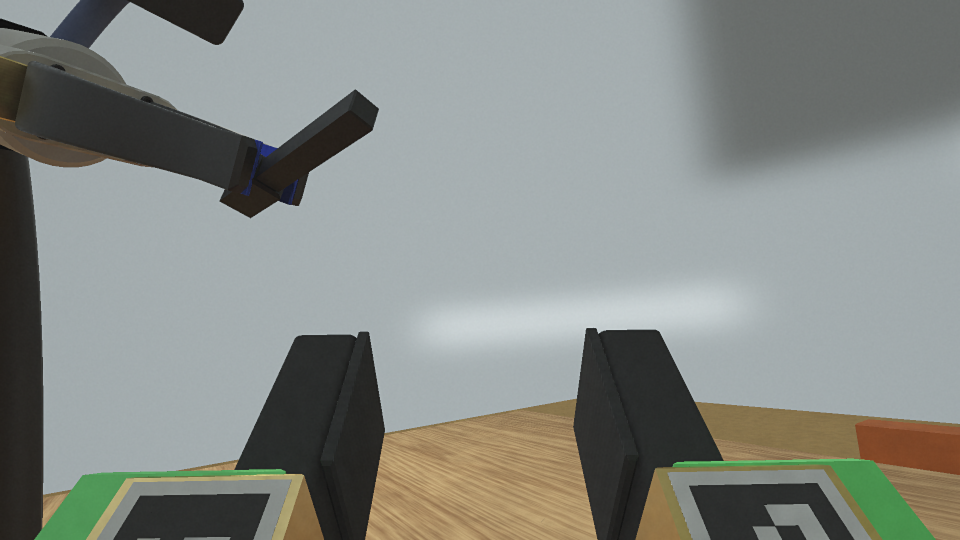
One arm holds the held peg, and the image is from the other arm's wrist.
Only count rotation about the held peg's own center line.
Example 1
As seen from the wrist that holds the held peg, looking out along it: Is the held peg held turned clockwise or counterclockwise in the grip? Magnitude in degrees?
Counterclockwise, 26.4°

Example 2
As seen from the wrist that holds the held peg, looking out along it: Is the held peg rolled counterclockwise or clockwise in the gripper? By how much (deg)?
Counterclockwise, 26.4°

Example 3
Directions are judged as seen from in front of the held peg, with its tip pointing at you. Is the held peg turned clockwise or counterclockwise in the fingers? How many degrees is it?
Clockwise, 26.4°

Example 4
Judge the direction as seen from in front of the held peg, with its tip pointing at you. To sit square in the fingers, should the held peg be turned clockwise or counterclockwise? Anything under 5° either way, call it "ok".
Counterclockwise

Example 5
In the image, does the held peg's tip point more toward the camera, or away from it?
Toward
